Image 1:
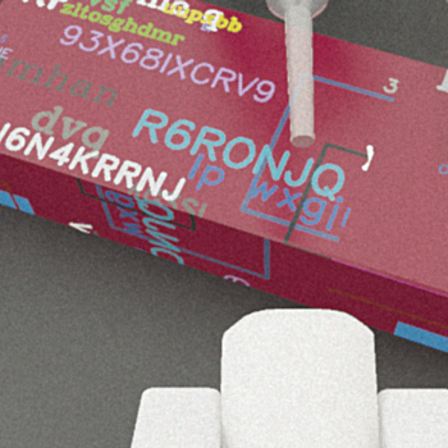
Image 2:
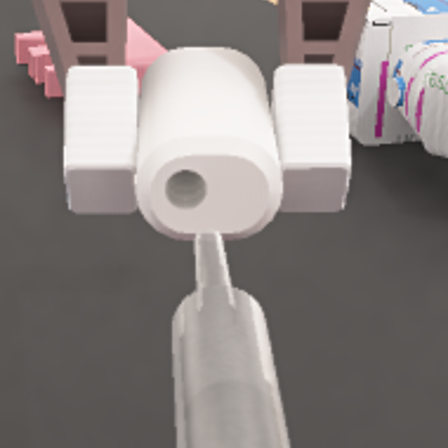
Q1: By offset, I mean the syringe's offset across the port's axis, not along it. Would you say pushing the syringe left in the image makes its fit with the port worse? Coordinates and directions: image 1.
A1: Yes
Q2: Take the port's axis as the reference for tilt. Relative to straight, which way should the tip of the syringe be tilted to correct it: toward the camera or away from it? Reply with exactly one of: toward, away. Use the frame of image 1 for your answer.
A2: toward
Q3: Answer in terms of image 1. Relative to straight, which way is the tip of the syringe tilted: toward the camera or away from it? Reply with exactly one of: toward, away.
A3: away
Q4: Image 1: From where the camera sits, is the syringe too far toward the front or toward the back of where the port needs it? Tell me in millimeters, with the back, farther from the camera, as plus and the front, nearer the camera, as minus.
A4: -4.4 mm
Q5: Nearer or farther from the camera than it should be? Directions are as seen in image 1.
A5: nearer
